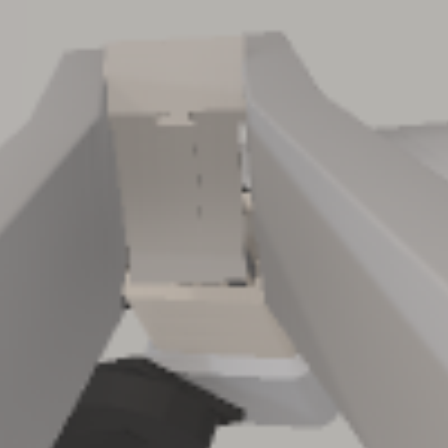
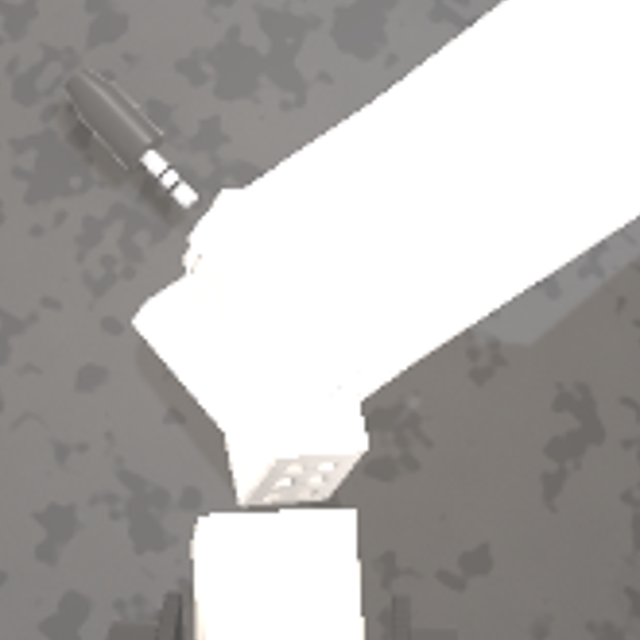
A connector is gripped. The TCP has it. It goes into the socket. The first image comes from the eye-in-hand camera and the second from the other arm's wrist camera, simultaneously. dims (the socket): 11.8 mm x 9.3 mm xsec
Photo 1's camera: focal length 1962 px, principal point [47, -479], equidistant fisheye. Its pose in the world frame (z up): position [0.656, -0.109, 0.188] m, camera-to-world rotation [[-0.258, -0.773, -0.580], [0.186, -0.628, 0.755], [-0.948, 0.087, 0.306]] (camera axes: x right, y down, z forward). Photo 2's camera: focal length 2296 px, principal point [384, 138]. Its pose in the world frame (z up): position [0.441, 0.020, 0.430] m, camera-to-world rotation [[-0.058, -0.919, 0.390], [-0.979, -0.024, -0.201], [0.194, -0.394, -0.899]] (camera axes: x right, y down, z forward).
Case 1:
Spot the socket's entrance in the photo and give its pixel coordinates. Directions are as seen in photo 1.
[207, 245]
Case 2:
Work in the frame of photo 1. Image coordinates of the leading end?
[188, 250]
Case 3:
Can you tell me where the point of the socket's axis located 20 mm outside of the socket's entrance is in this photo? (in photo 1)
[149, 132]
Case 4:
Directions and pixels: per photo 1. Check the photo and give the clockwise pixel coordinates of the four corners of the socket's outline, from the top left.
[164, 205], [273, 209], [253, 286], [141, 281]
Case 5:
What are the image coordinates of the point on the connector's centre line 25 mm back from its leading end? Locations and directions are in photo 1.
[174, 80]
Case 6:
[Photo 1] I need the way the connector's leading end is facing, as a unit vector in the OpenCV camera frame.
[0.10, 0.86, 0.51]
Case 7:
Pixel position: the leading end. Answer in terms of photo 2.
[303, 479]
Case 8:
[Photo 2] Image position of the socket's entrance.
[270, 526]
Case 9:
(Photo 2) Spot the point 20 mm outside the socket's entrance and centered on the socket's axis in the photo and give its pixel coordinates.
[257, 303]
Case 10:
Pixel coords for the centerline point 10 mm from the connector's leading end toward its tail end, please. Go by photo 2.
[281, 376]
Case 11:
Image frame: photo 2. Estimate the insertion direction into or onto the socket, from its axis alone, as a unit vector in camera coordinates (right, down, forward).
[0.07, 0.95, -0.31]
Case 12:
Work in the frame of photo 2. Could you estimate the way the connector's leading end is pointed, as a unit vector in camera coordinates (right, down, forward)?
[0.22, 0.85, -0.48]
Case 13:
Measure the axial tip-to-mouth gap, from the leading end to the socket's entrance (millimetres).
4 mm
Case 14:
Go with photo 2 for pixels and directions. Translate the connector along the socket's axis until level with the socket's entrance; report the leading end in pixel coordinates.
[306, 524]
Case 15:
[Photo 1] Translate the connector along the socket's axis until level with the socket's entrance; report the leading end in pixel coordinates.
[199, 271]
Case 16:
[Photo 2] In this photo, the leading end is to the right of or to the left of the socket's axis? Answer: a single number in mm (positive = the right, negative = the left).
+3
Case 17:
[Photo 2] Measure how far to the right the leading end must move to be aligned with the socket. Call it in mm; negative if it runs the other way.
-3
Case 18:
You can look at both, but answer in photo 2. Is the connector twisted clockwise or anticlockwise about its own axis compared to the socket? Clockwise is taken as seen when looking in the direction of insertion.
anticlockwise
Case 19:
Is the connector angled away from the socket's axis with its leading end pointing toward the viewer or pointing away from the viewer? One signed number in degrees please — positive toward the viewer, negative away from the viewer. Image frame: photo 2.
+11
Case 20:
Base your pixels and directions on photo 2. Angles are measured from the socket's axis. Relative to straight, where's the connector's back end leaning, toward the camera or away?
It's leaning away from the camera.
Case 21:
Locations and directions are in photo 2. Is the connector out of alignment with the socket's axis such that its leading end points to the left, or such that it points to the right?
right
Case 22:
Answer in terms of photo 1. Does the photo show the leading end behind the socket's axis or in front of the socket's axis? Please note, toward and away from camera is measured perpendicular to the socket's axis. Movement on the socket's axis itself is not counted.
in front
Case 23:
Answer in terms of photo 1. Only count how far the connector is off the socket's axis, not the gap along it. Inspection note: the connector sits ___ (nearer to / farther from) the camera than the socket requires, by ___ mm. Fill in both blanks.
Nearer to, 2 mm
